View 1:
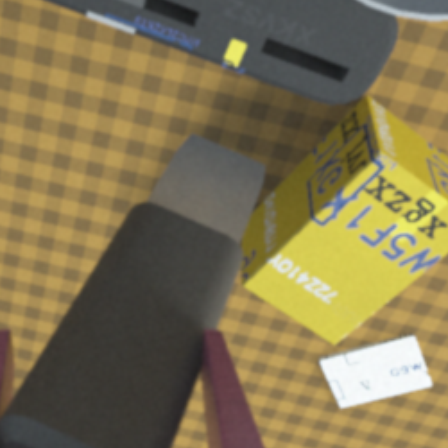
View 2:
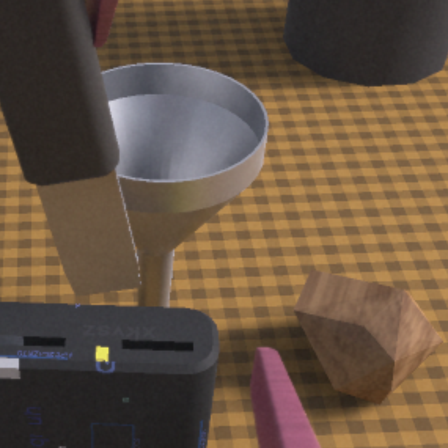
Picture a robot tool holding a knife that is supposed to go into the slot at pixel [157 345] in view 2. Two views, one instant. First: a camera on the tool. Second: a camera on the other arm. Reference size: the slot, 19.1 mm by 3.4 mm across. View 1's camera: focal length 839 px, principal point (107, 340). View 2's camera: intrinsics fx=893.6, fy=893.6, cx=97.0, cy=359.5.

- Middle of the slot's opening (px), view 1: (305, 60)
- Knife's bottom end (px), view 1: (228, 150)
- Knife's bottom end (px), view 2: (108, 291)
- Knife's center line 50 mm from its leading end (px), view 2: (55, 106)
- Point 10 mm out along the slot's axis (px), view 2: (158, 318)
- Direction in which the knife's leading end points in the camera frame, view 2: [0.21, 0.66, 0.72]
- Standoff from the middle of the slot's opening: 29 mm
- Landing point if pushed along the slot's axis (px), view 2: (108, 374)
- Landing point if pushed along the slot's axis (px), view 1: (231, 85)
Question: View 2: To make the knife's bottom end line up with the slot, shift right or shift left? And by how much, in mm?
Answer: Right, 12 mm
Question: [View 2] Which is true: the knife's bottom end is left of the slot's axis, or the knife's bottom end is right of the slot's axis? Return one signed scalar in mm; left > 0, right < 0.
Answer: +12
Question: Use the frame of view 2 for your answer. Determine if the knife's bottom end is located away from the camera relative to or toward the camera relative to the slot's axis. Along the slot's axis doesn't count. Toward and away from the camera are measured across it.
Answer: Toward
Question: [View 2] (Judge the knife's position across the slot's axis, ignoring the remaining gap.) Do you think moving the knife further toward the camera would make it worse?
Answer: Yes
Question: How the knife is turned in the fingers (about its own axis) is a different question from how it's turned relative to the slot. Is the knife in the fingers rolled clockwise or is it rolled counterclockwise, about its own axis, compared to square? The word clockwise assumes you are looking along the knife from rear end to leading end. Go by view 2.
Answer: Clockwise
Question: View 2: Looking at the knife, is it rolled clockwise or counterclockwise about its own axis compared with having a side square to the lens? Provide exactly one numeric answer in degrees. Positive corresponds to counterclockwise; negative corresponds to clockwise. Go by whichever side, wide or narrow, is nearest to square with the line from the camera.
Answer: -12.4
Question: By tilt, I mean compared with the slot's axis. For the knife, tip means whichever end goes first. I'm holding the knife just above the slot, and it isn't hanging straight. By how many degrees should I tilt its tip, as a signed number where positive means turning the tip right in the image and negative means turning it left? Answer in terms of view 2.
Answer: -11.3°
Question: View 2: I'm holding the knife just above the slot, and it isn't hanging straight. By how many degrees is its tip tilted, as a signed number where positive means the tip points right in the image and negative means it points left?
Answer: 11.3°
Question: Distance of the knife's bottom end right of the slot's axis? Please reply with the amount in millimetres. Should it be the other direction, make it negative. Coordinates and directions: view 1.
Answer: -16
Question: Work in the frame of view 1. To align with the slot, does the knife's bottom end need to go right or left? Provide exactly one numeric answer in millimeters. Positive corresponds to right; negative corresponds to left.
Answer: +16
